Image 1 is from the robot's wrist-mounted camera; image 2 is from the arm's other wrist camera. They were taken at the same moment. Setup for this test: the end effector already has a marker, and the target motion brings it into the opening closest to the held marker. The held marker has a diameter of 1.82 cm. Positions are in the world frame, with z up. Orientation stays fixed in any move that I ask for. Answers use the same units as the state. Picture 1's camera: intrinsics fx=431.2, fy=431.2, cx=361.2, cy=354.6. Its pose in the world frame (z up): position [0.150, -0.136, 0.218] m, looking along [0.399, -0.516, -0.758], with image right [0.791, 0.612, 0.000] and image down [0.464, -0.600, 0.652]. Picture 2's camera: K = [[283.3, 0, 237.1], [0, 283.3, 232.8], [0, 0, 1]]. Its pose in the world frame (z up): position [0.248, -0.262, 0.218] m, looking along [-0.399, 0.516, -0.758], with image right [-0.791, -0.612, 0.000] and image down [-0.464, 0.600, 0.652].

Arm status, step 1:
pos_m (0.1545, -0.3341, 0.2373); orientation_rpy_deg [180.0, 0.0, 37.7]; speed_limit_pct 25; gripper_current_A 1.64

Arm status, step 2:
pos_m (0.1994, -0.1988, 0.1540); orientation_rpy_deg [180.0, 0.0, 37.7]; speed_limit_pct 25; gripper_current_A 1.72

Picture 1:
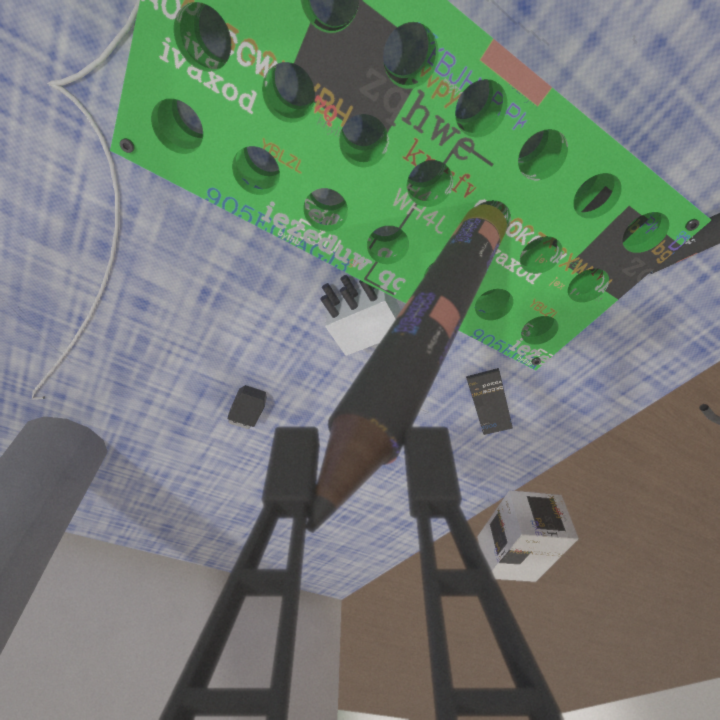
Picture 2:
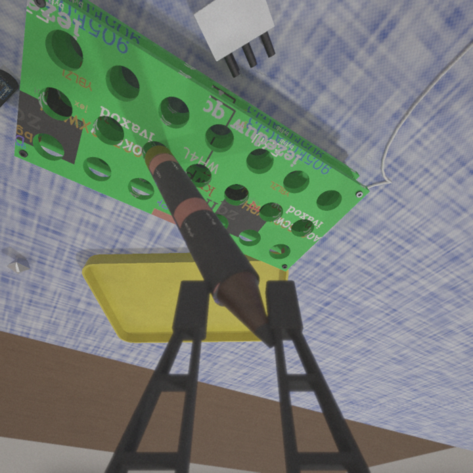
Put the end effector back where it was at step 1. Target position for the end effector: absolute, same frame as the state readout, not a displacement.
(0.1545, -0.3341, 0.2373)
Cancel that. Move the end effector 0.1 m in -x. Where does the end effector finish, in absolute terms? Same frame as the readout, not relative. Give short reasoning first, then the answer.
Now at (0.1994, -0.1988, 0.1540)
Move by (-0.1000, 0.0000, 0.0000)
x: 0.1994 - 0.1000 = 0.0994
y: -0.1988 + 0.0000 = -0.1988
z: 0.1540 + 0.0000 = 0.1540
Final answer: (0.0994, -0.1988, 0.1540)
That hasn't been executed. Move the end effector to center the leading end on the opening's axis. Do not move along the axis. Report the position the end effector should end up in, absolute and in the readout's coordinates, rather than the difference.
(0.2019, -0.1976, 0.1540)
